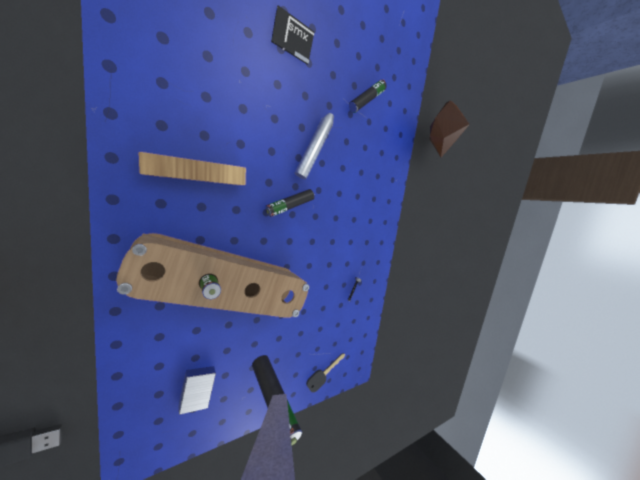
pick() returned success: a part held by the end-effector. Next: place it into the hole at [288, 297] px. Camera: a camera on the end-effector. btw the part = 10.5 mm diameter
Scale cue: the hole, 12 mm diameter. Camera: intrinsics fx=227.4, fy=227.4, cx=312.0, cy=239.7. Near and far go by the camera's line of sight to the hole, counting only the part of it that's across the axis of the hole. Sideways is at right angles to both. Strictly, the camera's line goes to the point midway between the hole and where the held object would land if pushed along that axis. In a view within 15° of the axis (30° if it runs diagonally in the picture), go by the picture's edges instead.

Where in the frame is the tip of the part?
(260, 361)
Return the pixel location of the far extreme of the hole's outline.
(291, 302)
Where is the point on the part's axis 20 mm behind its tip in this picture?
(272, 391)
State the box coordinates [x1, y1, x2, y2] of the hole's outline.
[281, 290, 294, 304]
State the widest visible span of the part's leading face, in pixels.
18 px
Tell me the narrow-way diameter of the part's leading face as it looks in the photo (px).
9 px
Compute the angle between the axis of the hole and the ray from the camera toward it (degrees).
36.4°
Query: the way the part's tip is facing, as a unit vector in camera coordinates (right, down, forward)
[-0.51, -0.43, 0.74]
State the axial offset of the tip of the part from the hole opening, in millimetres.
39.0 mm
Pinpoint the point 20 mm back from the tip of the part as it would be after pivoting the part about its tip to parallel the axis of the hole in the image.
(272, 385)
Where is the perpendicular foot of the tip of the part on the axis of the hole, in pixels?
(312, 321)
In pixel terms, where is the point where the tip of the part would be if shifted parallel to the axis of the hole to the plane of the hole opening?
(243, 327)
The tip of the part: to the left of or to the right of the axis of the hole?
Left
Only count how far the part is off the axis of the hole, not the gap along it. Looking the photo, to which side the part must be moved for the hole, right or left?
Right
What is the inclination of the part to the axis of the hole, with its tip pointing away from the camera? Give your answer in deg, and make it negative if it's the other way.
-12.5
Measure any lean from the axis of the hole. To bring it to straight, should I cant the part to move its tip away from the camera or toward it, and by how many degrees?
Tip away from the camera, 12.5°
